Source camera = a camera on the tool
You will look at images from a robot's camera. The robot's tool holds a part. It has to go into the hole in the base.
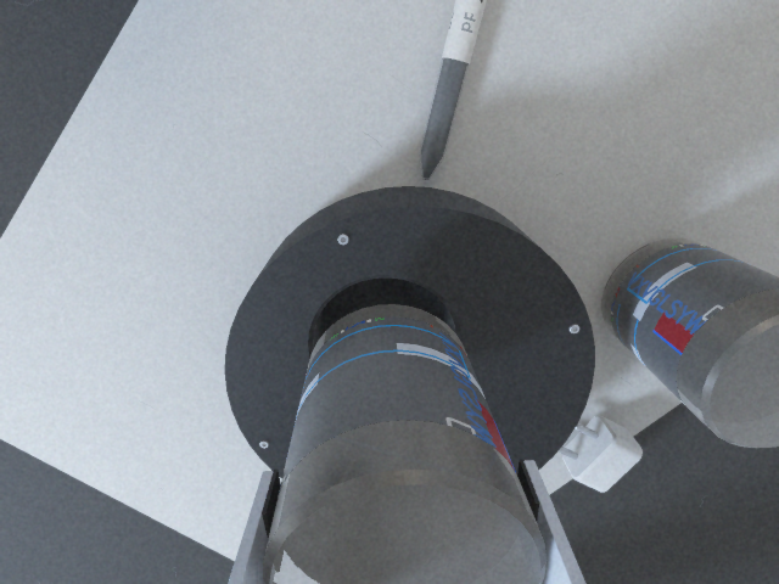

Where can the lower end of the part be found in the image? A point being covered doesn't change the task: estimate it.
[388, 375]
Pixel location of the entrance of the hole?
[385, 346]
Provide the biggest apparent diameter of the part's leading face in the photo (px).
149
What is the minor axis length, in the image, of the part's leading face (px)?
127
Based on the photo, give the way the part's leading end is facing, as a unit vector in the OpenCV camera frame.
[-0.04, -0.39, 0.92]
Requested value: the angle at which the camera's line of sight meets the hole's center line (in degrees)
30
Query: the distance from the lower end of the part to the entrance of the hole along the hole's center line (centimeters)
2.58
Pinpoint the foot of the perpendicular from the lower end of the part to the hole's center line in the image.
[386, 379]
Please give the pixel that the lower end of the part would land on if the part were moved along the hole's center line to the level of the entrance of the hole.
[387, 343]
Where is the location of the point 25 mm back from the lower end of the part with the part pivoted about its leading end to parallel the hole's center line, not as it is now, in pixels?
[390, 415]
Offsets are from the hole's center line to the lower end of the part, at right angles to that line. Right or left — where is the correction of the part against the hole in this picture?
Left
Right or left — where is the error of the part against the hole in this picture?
Right
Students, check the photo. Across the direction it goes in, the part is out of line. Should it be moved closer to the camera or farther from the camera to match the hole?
Farther
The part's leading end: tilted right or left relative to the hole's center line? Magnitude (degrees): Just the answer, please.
1° left
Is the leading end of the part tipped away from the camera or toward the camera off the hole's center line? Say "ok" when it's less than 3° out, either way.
ok
